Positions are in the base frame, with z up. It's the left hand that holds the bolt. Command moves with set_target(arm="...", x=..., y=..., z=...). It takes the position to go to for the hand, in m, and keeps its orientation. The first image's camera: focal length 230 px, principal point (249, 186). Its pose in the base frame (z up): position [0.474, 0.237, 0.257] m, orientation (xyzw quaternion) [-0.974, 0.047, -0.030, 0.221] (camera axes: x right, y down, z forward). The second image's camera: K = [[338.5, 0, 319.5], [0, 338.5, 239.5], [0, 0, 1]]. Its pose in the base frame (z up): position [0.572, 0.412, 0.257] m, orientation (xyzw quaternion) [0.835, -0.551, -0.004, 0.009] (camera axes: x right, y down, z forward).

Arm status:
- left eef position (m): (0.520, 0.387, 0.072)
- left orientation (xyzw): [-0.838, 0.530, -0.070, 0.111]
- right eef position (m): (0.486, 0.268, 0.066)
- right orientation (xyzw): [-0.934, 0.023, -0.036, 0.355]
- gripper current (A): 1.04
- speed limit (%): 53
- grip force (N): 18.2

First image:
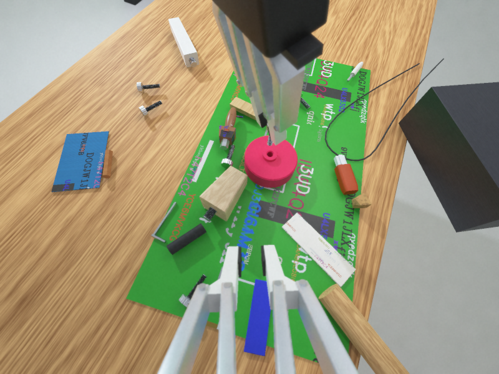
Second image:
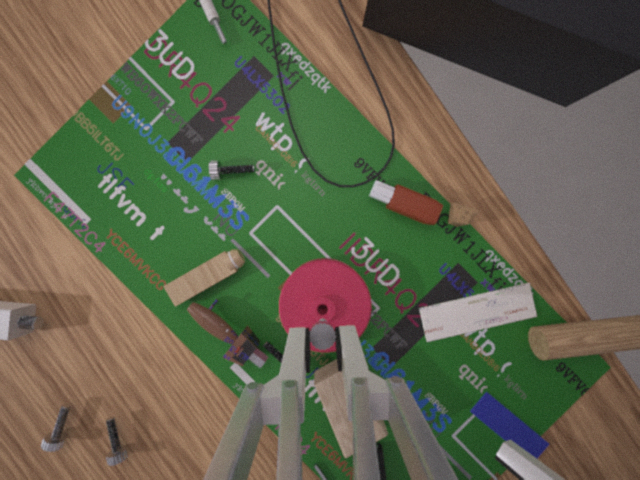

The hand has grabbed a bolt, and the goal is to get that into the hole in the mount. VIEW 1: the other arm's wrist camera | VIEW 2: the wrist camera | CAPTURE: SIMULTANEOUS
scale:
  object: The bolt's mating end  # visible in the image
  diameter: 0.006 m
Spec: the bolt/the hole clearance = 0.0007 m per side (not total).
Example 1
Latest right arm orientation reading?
[-0.934, 0.023, -0.036, 0.355]
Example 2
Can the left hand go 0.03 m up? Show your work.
Now at (0.520, 0.387, 0.072)
Move by (0.000, 0.000, 0.030)
x: 0.520 + 0.000 = 0.520
y: 0.387 + 0.000 = 0.387
z: 0.072 + 0.030 = 0.102
So: set_target(arm="left", x=0.520, y=0.387, z=0.102)
